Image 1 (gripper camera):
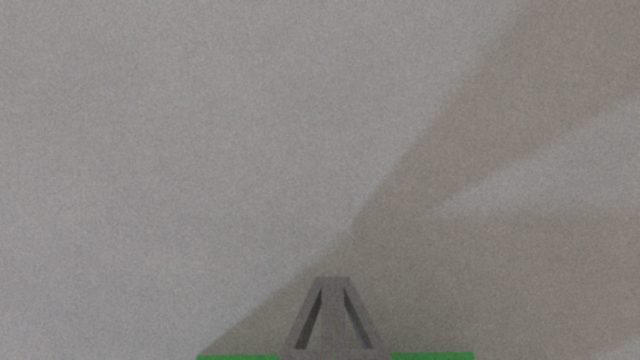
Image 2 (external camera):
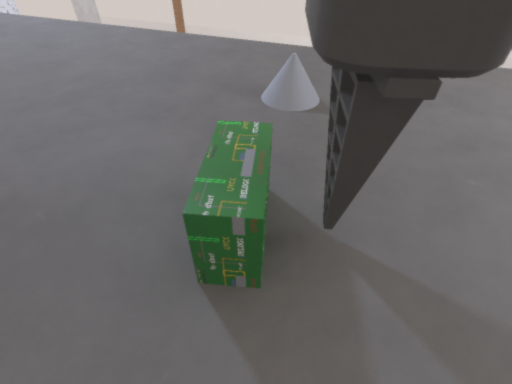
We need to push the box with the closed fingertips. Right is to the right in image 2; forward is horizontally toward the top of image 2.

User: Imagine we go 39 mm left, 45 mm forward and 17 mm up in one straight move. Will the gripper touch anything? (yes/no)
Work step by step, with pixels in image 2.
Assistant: Path of the gripper's tip: [327, 224] to [269, 163]
Height above the table: 11 mm to 28 mm
After 53 mm, a finger hits the box at [272, 124].
Answer: yes
